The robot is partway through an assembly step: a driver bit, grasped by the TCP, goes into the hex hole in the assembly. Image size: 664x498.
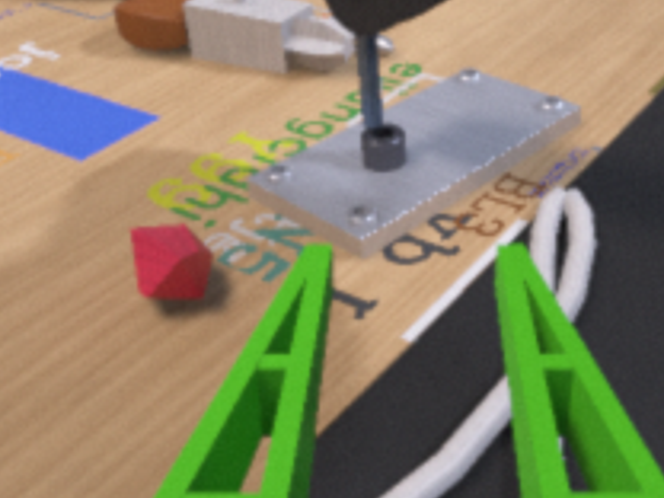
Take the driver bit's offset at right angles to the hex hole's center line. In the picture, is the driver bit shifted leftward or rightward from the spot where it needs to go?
It's shifted leftward.
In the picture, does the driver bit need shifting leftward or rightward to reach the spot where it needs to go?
It needs shifting rightward.
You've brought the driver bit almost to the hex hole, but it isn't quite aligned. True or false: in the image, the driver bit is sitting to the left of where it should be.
True
